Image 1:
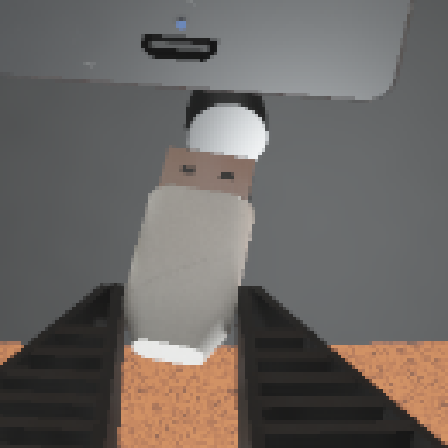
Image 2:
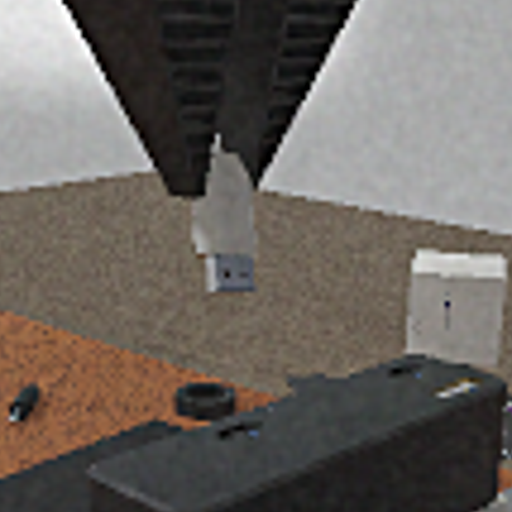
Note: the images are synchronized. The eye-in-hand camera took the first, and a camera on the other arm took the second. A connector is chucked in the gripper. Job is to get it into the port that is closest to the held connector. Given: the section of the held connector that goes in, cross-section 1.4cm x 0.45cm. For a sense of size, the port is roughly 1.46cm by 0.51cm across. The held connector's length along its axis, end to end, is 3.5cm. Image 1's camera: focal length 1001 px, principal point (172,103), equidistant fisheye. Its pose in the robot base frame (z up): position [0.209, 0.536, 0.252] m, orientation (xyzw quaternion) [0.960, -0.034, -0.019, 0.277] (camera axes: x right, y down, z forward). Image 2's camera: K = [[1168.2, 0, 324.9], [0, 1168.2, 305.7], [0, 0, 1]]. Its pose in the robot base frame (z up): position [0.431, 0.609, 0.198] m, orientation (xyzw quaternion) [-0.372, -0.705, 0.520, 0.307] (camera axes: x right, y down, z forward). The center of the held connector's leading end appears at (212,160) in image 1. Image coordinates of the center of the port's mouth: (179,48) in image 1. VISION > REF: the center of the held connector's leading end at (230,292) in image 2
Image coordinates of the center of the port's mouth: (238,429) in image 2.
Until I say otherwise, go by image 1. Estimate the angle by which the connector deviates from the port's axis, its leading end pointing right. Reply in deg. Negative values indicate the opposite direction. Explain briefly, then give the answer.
Leading end at (212,160)
30 mm back along its center line: (175,324)
If it were straight, that would be at (215,287)
The difference has a component of 40.5 px left
At about 7.14 px/mm, that's 40.5 / 7.14 = 5.7 mm
Its back end leans asin(5.7 / 30) = 11° that way, so its leading end points right
Answer: +11

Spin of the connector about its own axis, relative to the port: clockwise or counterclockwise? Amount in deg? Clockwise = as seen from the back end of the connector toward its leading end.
4° counterclockwise

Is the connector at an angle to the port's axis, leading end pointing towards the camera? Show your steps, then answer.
Leading end at (212,160)
30 mm back along its center line: (175,324)
If it were straight, that would be at (215,287)
The difference has a component of 46.6 px away from the camera
At about 5.12 px/mm, that's 46.6 / 5.12 = 9.1 mm
Its back end leans asin(9.1 / 30) = 18° that way, so its leading end points towards the camera
Answer: Yes

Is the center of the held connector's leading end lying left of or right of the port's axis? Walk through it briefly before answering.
Leading end at (212,160), port at (179,48)
Gap along the axis ≈ 38.4 mm
Pushed straight in, it lands at (209,44)
Its miss has a component of 29.6 px right
Scale that way ≈ 5.18 px/mm
Offset = 29.6 / 5.18 = 5.7 mm
Answer: Right
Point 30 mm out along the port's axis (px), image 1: (177,135)
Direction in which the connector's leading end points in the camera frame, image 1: [0.20, -0.76, 0.62]
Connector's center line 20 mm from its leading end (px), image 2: (223,212)
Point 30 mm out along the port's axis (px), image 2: (241,319)
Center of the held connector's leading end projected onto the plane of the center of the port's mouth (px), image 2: (226,436)

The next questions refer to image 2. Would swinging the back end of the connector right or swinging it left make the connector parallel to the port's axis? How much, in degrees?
6° right
